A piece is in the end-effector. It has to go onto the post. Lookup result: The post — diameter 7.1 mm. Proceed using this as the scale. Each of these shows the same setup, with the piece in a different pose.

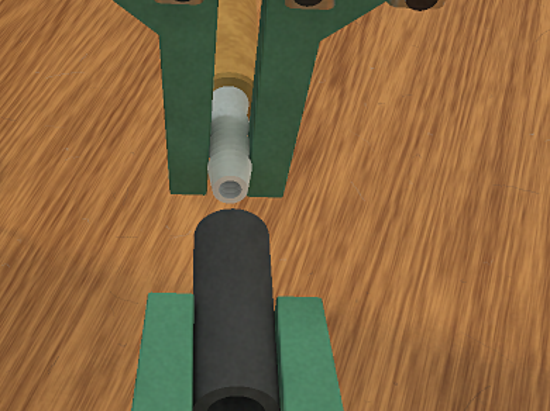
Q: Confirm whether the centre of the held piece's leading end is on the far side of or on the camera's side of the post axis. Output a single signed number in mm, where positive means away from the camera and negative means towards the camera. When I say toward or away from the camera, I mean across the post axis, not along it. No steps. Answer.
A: 0.0
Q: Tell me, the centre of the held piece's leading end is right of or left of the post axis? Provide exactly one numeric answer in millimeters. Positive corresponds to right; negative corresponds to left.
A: 0.0
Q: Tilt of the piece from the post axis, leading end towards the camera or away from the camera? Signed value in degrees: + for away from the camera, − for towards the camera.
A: 0.0
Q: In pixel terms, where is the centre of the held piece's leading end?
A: (231, 236)
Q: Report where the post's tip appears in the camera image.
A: (230, 189)
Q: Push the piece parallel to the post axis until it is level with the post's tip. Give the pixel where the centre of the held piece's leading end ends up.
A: (230, 189)

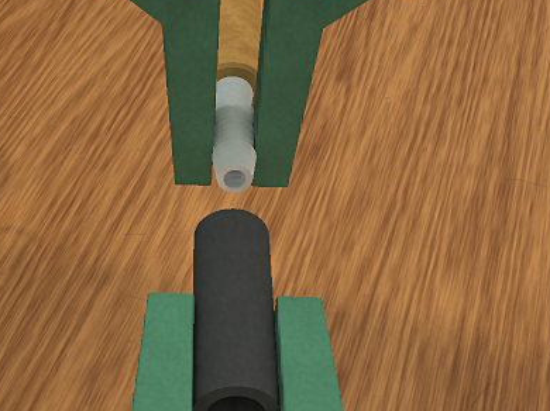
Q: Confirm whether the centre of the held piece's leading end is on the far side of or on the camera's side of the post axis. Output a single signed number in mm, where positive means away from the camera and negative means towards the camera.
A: 1.2
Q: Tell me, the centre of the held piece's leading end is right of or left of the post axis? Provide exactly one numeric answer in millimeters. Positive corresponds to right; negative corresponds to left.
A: -0.8
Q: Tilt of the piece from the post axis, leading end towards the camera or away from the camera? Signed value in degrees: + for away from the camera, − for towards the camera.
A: 0.0
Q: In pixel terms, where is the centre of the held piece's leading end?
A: (231, 236)
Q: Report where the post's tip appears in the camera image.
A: (234, 179)
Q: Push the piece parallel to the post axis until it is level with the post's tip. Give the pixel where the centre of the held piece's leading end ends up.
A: (230, 185)

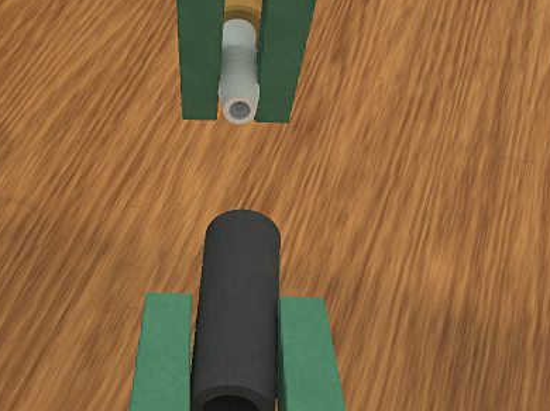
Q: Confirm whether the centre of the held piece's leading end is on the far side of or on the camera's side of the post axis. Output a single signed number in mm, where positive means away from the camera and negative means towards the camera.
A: 2.5
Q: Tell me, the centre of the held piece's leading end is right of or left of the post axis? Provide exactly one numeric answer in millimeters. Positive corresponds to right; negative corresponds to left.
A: -0.3
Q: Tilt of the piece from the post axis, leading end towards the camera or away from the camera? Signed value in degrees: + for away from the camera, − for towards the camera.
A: 0.6
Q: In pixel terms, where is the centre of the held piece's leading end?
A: (242, 237)
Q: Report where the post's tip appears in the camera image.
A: (239, 110)
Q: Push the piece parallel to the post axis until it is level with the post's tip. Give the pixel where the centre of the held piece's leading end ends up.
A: (238, 123)

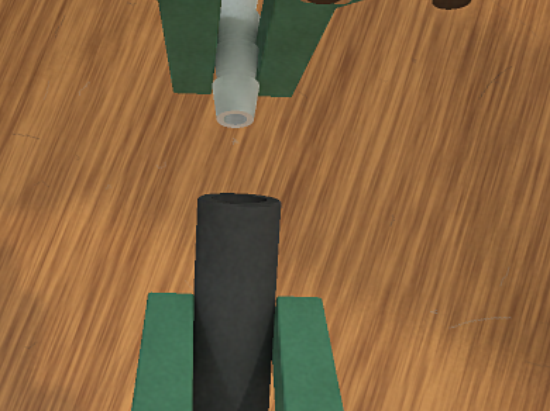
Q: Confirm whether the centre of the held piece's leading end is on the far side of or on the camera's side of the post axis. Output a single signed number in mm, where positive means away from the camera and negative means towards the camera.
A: -11.7
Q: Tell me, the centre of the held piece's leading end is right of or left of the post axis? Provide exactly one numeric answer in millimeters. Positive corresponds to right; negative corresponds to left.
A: 0.8
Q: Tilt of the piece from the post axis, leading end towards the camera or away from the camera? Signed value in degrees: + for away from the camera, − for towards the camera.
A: -31.1
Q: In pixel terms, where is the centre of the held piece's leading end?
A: (239, 198)
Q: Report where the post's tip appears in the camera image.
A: (235, 119)
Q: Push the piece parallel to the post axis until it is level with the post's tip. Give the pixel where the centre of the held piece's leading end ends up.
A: (241, 79)

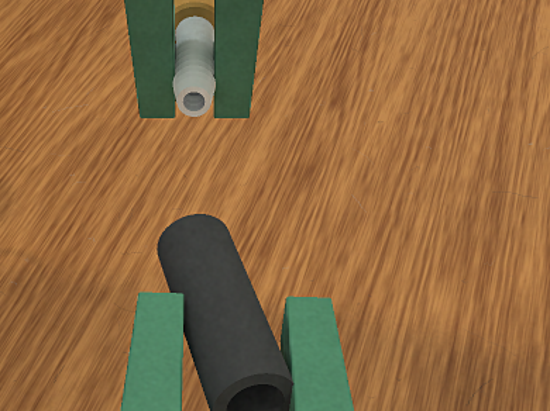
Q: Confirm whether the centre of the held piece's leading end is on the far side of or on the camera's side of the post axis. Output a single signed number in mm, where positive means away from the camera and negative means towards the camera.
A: 9.1
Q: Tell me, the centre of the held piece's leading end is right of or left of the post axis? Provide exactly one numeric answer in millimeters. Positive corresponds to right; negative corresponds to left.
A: 0.2
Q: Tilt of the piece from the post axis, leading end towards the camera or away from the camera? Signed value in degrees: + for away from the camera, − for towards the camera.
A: 0.0
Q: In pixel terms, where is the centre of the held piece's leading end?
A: (193, 243)
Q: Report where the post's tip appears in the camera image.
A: (193, 101)
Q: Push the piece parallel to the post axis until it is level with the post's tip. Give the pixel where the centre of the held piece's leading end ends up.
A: (194, 150)
